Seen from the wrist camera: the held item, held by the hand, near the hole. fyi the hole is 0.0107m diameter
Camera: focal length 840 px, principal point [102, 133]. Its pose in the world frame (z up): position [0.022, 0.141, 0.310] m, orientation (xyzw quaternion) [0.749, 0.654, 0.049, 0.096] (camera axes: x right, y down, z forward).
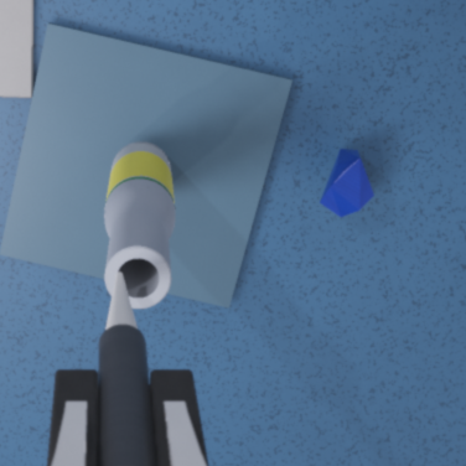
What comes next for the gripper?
Tilt the held item's back end 3° left and 6° to the near side, pivoting on its tip. Shift the held item 5 mm right and 1 mm to the far side. Then push it straight in.

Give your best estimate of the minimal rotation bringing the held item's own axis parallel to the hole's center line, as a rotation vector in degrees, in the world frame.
[2, -7, 0]

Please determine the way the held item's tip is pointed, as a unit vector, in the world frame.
[-0.12, -0.04, -0.99]

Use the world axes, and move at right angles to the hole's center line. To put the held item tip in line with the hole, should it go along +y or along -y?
+y

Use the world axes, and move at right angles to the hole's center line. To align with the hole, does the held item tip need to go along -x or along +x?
+x

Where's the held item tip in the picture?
[119, 274]

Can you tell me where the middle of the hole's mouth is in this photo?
[137, 278]

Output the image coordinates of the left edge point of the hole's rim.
[116, 276]

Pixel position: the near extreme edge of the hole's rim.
[139, 258]

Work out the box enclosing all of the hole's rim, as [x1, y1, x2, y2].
[116, 258, 159, 298]

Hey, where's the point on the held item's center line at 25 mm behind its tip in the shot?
[121, 329]

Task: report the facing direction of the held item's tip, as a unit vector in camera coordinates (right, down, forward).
[0.00, -0.31, 0.95]

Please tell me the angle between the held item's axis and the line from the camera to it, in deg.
28

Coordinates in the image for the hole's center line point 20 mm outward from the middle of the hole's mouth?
[136, 311]

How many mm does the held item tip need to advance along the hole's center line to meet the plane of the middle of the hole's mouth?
2 mm

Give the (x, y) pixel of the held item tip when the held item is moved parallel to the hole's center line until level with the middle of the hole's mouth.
[119, 272]

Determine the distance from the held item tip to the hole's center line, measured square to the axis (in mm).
5
